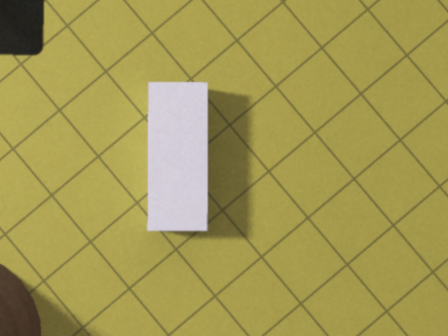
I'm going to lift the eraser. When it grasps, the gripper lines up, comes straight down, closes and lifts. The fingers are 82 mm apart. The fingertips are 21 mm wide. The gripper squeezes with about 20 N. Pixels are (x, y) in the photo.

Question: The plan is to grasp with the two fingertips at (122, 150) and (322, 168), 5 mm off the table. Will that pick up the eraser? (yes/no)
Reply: yes
